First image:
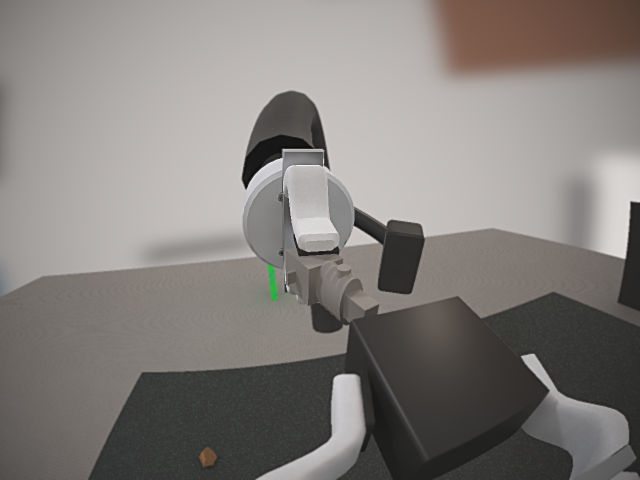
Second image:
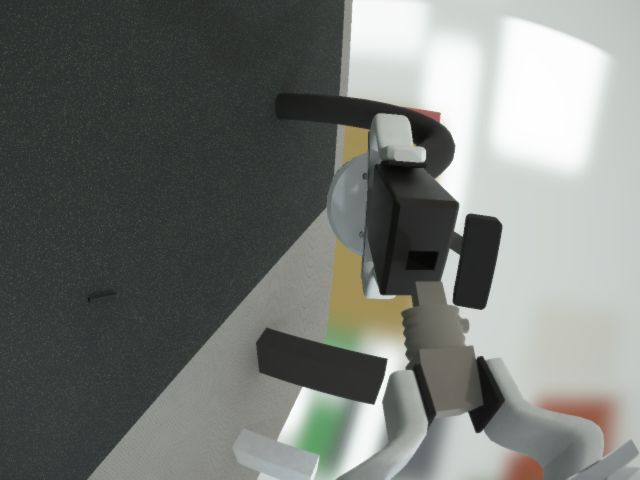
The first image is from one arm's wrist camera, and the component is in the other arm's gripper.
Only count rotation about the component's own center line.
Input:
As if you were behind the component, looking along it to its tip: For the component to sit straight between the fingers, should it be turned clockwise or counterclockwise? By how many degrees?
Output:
clockwise, 1°
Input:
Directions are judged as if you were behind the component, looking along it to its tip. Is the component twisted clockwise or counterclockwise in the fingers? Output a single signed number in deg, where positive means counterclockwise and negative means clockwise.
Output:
+1
